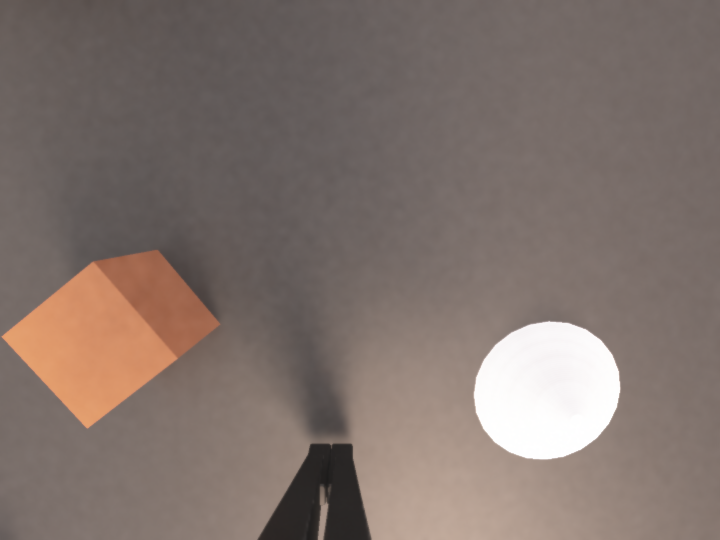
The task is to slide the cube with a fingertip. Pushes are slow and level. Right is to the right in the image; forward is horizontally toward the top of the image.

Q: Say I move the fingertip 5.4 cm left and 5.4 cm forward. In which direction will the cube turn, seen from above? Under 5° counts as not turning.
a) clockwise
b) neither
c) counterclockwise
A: c
